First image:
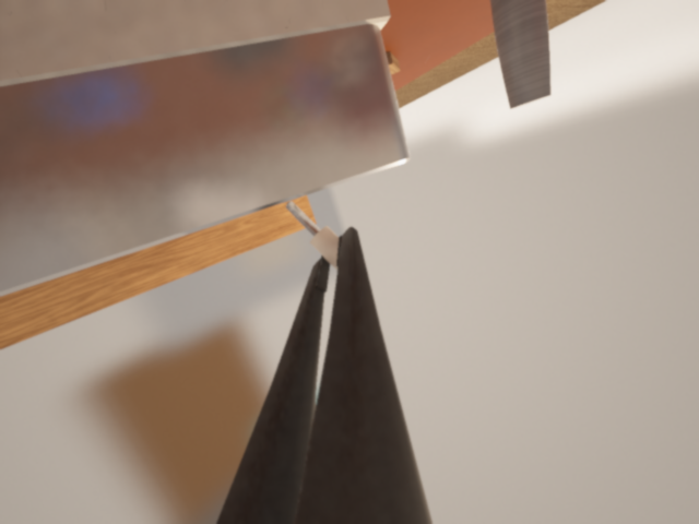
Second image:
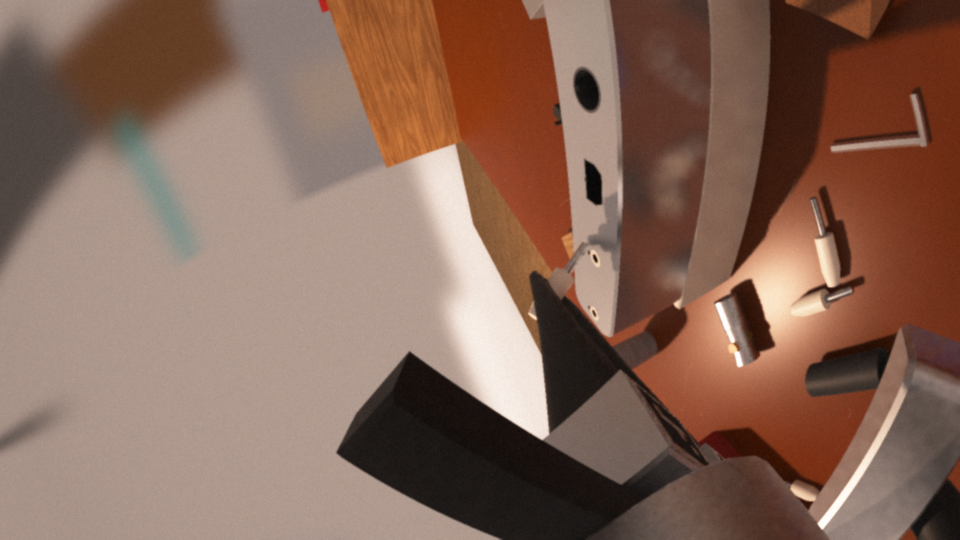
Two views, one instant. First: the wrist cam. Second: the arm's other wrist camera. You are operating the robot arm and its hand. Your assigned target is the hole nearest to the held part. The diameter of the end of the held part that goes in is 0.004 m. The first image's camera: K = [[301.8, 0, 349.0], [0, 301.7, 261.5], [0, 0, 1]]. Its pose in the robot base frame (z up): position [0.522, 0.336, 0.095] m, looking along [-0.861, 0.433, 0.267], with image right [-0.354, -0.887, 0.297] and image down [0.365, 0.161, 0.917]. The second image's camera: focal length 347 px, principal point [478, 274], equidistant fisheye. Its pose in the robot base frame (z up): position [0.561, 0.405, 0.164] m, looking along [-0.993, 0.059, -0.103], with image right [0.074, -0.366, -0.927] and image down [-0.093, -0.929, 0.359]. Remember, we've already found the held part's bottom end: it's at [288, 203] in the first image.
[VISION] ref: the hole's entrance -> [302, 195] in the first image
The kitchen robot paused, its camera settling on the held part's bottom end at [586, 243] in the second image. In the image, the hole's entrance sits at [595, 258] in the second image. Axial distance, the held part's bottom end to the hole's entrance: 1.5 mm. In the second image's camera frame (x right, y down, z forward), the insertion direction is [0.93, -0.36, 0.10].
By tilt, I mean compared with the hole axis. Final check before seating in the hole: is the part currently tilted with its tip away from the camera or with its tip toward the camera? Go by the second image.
It is tilted with its tip 2° away from the camera.
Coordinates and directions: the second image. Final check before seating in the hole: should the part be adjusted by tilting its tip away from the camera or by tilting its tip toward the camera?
It should be adjusted by tilting its tip 2° toward the camera.
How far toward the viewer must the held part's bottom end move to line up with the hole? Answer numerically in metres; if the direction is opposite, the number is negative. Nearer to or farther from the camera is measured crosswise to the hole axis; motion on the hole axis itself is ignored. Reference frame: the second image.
0.0002
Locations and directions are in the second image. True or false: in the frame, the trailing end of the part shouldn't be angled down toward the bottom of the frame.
True
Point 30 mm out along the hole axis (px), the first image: [326, 263]
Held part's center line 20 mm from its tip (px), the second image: [562, 278]
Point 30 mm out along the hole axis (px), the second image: [537, 282]
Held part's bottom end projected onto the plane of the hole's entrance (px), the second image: [588, 242]
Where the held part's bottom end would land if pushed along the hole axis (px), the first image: [287, 200]
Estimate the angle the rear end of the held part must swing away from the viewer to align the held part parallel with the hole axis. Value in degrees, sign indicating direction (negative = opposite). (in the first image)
19
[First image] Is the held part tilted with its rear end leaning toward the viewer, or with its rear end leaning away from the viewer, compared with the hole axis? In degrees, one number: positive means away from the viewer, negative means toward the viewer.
-19
